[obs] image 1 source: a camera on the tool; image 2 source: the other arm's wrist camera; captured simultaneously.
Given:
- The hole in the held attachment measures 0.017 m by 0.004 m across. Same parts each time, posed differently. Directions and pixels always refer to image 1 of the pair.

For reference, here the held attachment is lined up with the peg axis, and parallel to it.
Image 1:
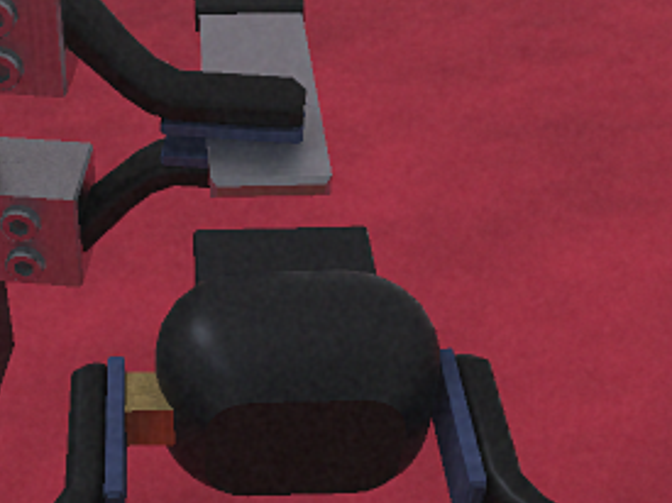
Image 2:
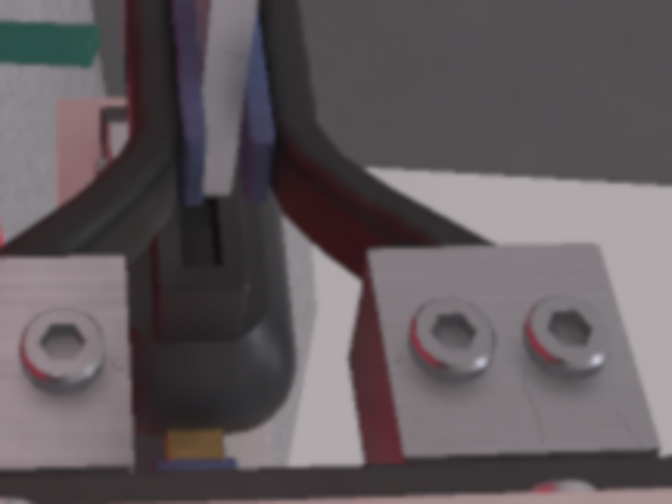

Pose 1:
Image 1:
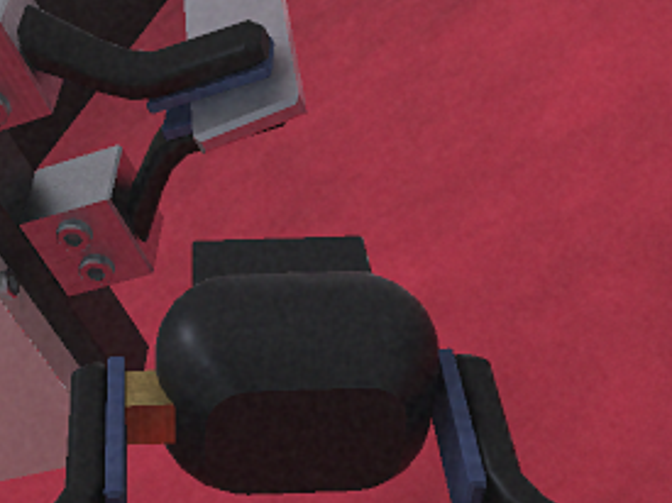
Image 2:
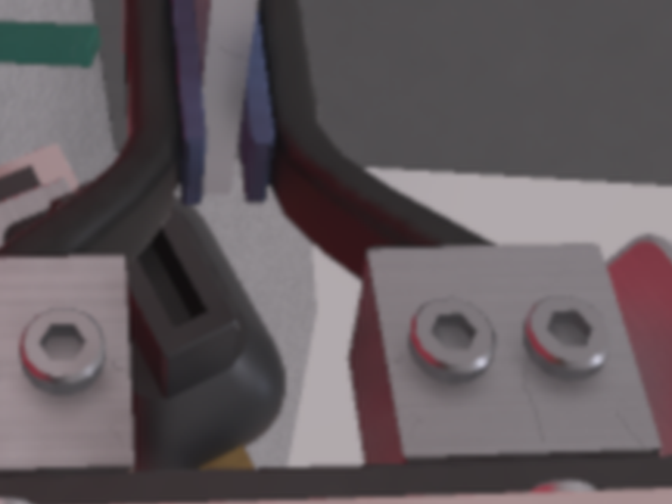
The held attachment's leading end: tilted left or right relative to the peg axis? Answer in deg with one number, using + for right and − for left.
-1
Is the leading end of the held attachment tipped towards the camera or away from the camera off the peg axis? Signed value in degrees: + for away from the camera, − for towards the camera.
3
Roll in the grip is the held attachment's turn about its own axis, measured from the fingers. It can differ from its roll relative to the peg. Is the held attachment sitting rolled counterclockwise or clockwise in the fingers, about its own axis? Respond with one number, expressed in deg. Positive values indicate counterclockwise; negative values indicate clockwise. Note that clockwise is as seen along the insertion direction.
0
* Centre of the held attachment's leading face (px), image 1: [276, 265]

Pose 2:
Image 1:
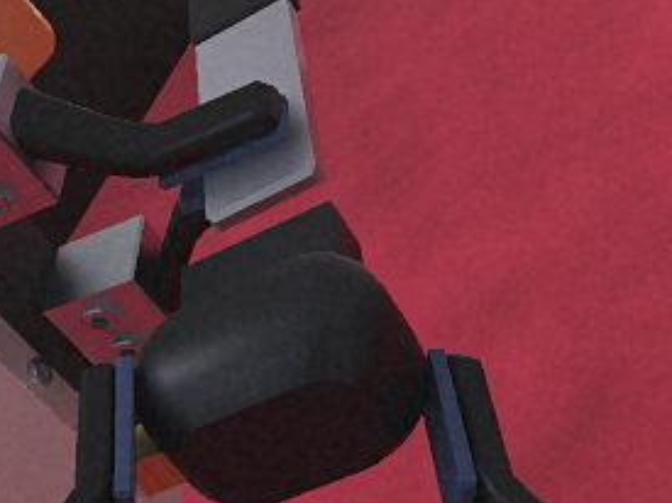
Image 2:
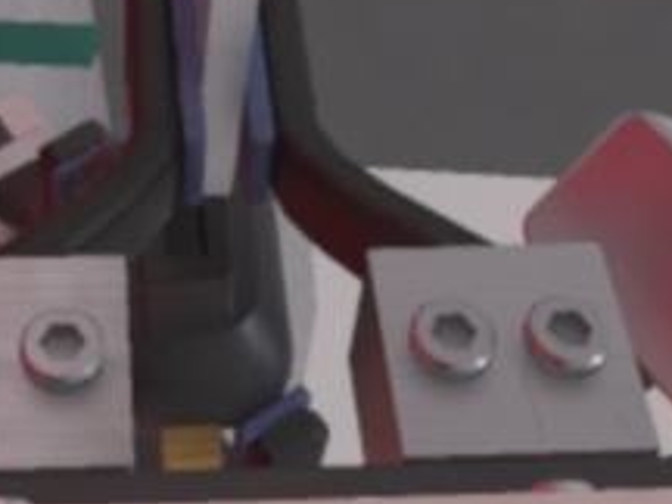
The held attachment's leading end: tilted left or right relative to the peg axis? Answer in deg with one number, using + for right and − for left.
1
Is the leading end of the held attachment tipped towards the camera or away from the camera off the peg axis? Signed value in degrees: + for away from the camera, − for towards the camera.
2
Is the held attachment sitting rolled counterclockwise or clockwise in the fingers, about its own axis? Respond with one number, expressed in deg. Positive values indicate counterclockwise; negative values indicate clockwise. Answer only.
30
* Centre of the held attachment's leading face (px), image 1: [269, 257]
